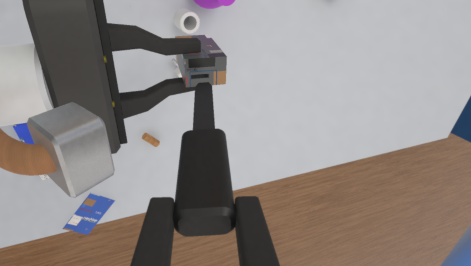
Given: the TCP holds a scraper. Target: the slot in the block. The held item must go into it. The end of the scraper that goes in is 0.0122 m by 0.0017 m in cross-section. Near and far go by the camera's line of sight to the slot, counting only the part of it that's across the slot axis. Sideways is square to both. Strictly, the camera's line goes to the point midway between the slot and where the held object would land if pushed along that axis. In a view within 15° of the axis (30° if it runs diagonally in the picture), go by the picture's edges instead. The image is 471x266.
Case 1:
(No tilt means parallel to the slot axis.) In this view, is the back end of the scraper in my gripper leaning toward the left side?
Yes
